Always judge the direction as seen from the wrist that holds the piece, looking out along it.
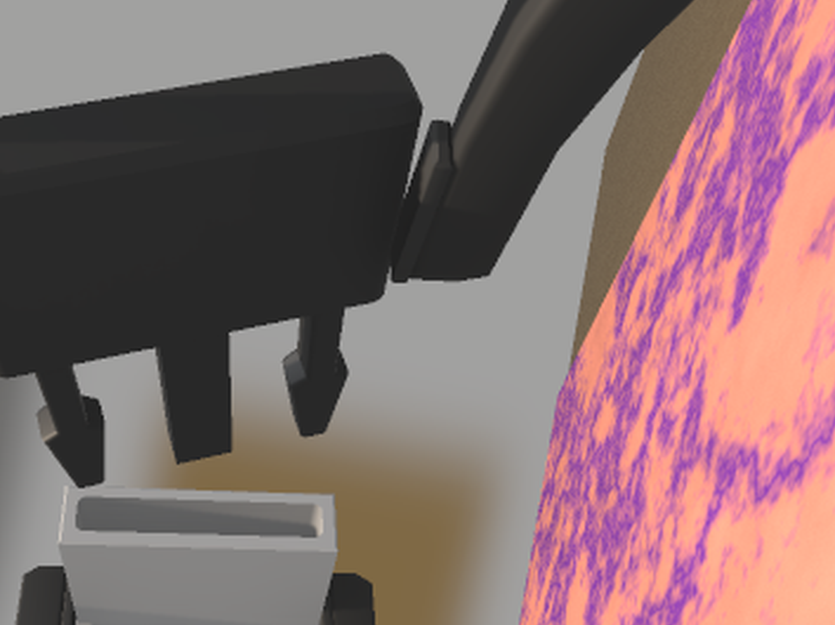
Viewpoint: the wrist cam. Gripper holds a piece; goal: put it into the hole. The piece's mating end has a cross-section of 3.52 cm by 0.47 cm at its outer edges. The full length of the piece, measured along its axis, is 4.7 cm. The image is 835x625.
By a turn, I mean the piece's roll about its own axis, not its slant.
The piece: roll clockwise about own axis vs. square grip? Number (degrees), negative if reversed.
-15
